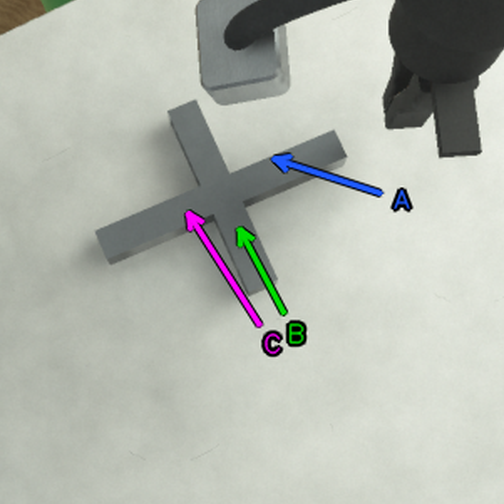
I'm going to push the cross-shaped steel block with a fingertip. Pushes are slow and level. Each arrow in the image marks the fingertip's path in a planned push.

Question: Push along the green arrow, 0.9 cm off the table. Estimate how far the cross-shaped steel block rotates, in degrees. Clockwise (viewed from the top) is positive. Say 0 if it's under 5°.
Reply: 0

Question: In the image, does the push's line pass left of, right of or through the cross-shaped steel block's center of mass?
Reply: Through it

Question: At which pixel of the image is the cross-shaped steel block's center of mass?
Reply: [221, 197]

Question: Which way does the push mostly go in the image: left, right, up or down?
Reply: up

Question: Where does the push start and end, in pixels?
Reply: From [283, 312] to [240, 229]
